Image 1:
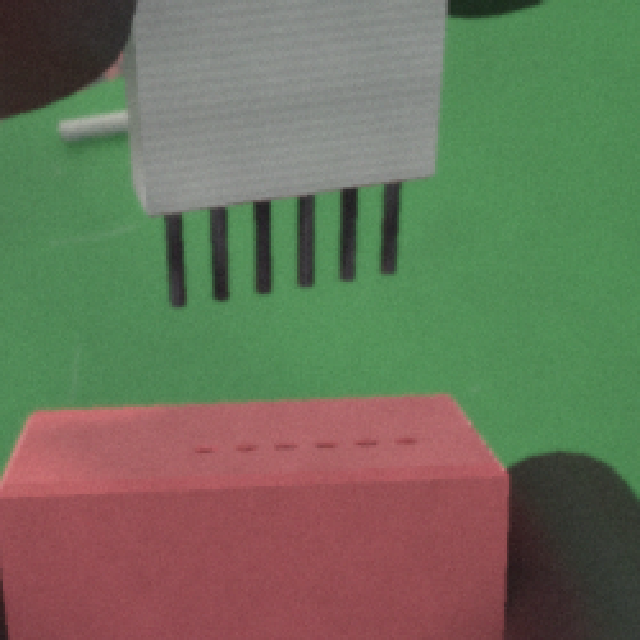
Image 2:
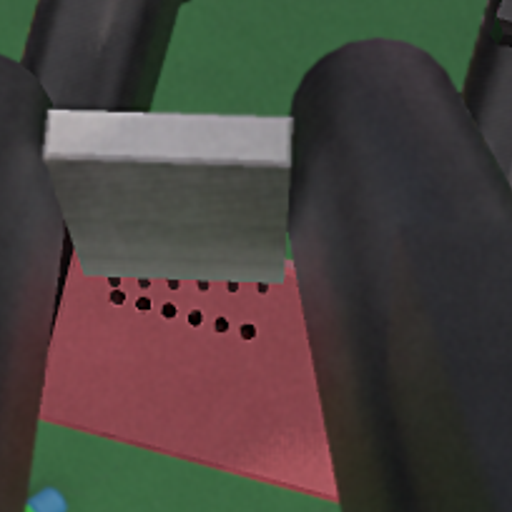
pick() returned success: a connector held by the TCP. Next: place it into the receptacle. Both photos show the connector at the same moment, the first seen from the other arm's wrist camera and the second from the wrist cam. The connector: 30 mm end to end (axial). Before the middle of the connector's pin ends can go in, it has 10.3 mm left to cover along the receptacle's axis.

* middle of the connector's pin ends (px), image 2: (188, 285)
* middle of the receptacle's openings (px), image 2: (181, 314)
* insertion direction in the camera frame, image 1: [0.03, 0.91, 0.40]
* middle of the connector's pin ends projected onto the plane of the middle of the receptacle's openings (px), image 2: (203, 283)
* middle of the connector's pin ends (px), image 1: (284, 287)
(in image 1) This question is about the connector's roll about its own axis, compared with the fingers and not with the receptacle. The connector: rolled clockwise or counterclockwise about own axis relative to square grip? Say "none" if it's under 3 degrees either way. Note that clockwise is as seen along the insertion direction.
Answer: clockwise
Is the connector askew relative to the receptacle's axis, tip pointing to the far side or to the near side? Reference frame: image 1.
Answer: far side
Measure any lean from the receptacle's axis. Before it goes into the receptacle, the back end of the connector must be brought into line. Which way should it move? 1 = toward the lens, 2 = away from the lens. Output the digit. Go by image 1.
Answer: 2
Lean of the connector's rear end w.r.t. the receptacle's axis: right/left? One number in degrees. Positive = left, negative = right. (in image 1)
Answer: -1
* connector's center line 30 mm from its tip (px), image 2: (167, 137)
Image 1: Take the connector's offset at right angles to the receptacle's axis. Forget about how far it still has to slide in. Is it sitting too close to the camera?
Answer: Yes
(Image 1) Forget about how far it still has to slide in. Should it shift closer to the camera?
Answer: No
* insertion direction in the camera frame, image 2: [0.13, -0.04, 0.99]
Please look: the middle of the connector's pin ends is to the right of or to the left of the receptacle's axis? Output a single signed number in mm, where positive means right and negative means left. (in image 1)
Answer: -1.1
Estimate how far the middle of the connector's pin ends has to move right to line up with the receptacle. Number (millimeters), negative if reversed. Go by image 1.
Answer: +1.1
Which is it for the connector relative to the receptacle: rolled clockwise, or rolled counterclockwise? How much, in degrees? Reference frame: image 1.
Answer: counterclockwise, 13 degrees
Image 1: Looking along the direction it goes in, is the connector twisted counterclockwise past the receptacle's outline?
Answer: Yes.
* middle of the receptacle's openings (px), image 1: (306, 445)
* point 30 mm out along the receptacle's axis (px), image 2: (122, 330)
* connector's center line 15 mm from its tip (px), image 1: (284, 19)
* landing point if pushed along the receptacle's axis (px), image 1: (289, 460)
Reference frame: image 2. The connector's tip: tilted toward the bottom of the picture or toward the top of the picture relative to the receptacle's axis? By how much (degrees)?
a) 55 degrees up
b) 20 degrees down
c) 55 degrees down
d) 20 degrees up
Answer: b
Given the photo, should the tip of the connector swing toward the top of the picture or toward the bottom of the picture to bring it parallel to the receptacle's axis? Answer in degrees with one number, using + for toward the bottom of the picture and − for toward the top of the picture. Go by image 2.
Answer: -20
